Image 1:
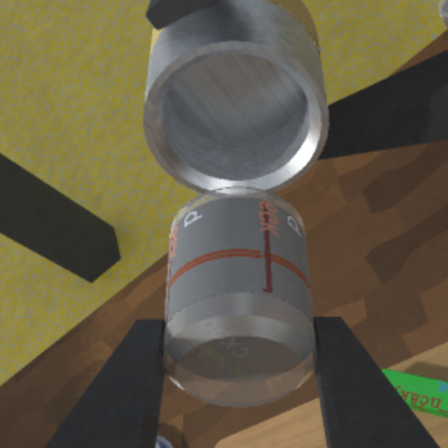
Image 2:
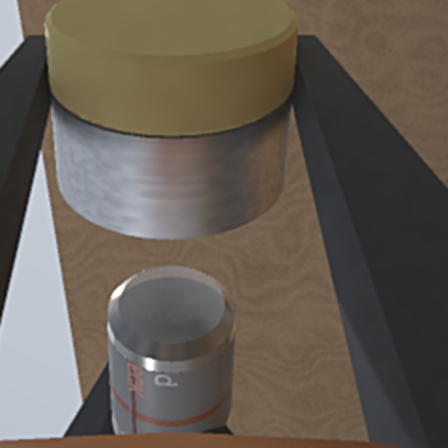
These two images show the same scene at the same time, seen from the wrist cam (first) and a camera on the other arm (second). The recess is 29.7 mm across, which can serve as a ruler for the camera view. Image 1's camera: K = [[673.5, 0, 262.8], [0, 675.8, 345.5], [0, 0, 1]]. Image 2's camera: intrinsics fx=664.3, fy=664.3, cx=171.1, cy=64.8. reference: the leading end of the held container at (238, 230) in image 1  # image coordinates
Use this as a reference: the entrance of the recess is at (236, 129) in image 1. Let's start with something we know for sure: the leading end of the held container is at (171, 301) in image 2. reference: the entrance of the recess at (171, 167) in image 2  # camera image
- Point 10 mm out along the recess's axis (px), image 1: (237, 162)
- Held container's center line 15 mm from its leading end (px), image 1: (239, 296)
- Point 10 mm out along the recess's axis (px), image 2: (171, 218)
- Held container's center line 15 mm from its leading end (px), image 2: (171, 363)
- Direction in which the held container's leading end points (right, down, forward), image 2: [0.00, -0.92, -0.40]
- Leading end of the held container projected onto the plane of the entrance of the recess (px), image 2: (171, 167)
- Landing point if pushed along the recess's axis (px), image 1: (236, 129)
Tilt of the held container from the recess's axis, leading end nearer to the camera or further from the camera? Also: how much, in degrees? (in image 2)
0.0 degrees
